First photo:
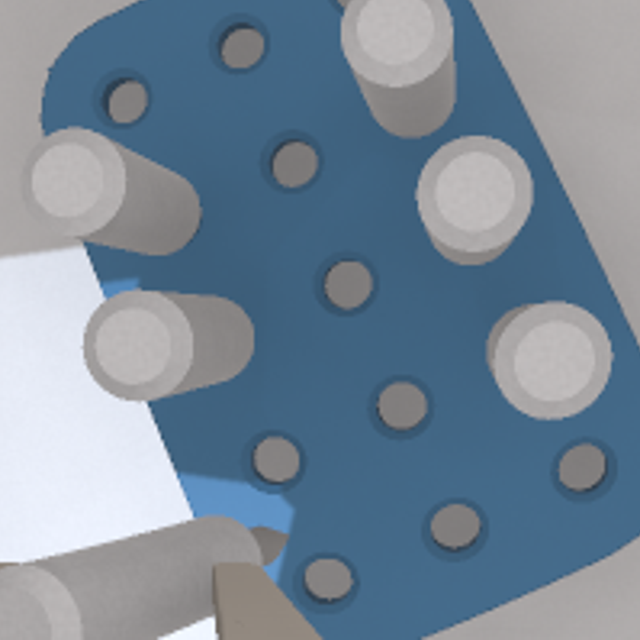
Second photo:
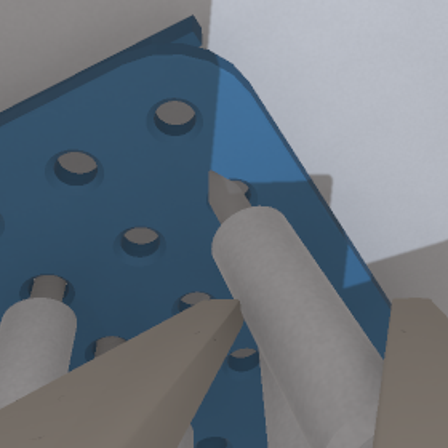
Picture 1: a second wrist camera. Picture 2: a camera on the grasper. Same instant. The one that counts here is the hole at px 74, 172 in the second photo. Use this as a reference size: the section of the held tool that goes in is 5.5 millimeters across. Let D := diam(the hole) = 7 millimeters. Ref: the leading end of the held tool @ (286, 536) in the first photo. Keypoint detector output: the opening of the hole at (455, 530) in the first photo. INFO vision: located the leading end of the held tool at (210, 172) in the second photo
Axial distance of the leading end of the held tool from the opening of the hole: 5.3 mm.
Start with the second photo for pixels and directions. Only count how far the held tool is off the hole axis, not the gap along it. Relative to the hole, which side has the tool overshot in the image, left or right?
Right

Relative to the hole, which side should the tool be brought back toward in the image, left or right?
Left
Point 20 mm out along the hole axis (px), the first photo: (454, 556)
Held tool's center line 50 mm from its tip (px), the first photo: (93, 604)
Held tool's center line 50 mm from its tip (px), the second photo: (327, 368)
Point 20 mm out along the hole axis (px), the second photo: (55, 244)
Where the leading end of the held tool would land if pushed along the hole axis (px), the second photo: (210, 156)
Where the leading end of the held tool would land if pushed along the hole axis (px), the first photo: (291, 530)
